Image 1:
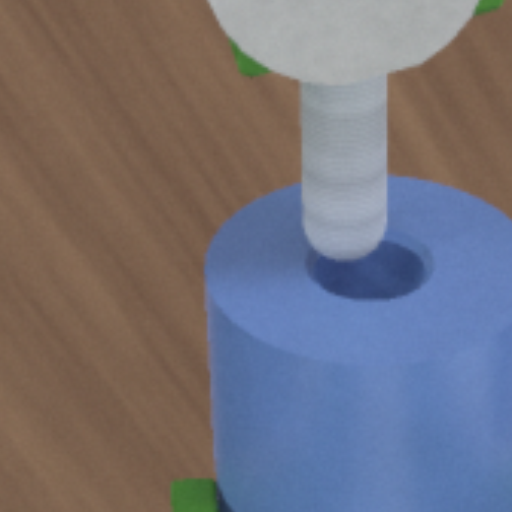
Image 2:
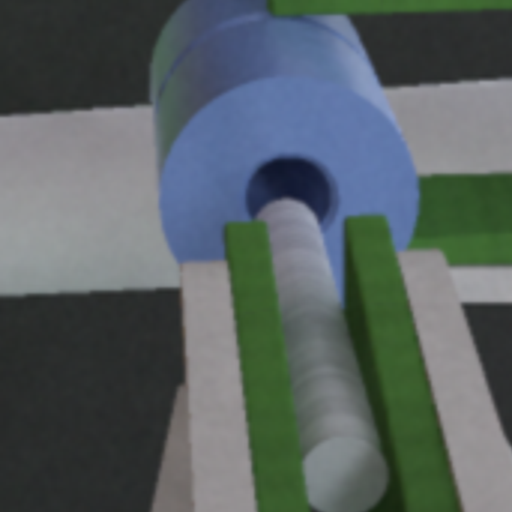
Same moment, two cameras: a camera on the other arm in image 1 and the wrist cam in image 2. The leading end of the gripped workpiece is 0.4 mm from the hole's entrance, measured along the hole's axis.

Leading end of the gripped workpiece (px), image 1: (344, 253)
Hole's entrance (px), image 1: (369, 262)
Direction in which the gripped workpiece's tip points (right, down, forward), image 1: [0.06, 0.87, 0.50]
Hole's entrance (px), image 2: (288, 200)
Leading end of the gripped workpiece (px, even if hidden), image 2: (283, 220)
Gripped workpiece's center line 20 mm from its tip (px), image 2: (317, 366)
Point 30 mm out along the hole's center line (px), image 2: (348, 436)
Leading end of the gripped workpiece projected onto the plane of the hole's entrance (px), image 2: (282, 218)
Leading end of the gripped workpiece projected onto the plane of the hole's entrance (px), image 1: (344, 259)
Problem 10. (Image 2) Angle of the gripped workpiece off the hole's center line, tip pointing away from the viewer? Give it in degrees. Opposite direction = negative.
0
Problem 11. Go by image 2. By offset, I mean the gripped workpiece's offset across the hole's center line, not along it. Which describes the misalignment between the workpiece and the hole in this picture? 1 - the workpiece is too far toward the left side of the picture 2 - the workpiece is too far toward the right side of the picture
1
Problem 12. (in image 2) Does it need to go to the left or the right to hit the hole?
right
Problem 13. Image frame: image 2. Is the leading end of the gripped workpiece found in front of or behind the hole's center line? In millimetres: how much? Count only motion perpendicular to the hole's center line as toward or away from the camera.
1.1 mm behind
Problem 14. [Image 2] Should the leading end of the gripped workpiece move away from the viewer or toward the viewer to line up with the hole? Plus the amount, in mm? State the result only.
1.1 mm toward
